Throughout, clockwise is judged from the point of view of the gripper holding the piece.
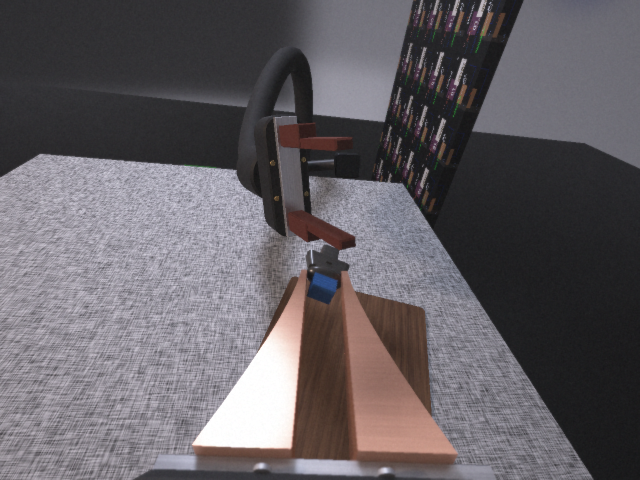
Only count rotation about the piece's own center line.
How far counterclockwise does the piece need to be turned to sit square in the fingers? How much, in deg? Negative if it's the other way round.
19

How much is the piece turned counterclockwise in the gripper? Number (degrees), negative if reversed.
-19
